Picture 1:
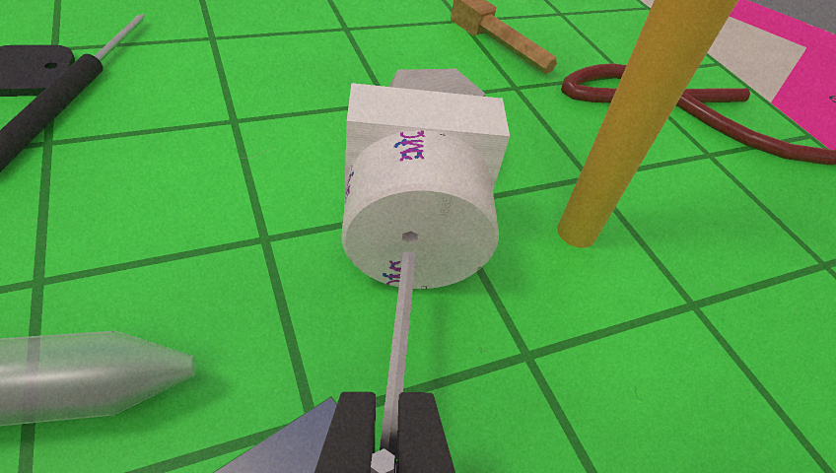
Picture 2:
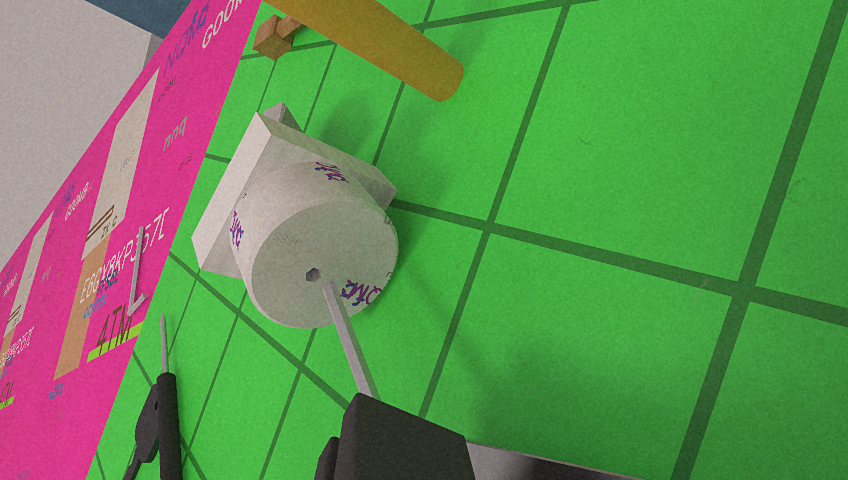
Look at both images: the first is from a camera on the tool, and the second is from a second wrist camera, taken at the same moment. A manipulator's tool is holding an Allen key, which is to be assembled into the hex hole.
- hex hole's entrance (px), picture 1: [410, 237]
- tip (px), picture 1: [409, 255]
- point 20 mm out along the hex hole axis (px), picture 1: [410, 308]
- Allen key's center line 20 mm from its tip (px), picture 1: [402, 324]
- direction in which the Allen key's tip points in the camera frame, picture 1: [0.07, -0.70, 0.71]
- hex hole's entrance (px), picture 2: [313, 275]
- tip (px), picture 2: [328, 285]
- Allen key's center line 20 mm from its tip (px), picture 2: [350, 345]
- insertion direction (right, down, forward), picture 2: [-0.45, -0.51, 0.73]
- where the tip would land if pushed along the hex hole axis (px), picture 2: [324, 277]
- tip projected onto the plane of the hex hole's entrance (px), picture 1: [409, 245]
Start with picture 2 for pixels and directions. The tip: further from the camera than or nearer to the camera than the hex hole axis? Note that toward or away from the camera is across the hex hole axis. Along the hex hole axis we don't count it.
further
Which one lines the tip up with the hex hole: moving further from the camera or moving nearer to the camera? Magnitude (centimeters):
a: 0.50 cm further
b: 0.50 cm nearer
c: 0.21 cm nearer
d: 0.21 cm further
c
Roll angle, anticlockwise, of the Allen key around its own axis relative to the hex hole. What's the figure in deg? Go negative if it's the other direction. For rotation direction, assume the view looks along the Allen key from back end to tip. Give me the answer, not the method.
+4
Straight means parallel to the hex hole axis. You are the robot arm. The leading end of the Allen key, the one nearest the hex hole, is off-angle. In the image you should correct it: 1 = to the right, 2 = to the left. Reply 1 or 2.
2
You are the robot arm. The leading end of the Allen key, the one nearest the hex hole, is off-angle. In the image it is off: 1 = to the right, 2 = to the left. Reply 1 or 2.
1
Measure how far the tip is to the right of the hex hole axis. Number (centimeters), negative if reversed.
+0.19
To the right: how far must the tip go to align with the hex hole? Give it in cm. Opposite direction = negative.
-0.19
